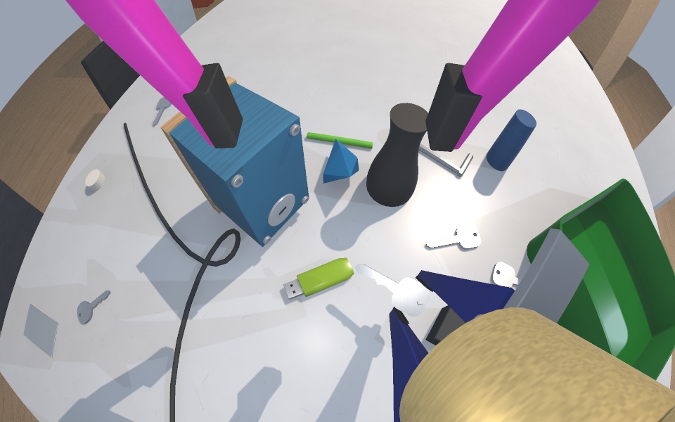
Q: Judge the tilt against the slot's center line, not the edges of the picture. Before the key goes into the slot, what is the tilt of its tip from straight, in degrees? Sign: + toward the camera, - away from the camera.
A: -7°

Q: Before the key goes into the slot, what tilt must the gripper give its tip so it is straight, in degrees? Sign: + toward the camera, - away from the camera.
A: +7°

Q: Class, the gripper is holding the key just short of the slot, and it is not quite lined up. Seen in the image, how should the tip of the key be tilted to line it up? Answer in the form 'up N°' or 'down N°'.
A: up 6°
